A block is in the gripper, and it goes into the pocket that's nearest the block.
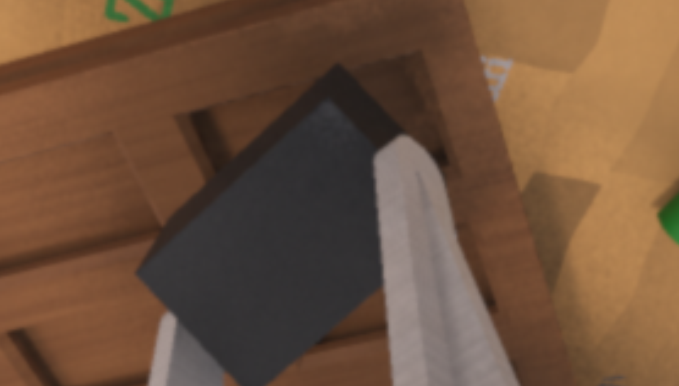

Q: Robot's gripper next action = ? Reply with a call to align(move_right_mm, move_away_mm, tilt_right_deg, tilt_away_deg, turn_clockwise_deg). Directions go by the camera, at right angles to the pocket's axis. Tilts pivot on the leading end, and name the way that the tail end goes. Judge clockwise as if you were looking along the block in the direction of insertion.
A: align(3.5, -2.0, 7, 22, 27)

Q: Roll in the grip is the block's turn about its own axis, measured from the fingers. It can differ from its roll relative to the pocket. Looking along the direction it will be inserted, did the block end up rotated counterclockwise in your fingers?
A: Yes

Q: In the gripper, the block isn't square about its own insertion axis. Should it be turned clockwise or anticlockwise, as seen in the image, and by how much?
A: clockwise, 2°

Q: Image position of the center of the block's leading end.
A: (304, 195)

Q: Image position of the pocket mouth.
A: (320, 146)

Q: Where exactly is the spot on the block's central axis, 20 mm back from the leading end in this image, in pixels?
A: (291, 242)

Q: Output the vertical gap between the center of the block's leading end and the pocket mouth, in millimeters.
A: 11.3 mm

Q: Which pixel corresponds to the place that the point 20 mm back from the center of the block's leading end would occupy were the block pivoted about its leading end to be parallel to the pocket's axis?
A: (305, 279)

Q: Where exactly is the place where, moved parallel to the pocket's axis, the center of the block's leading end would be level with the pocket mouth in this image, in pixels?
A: (304, 154)
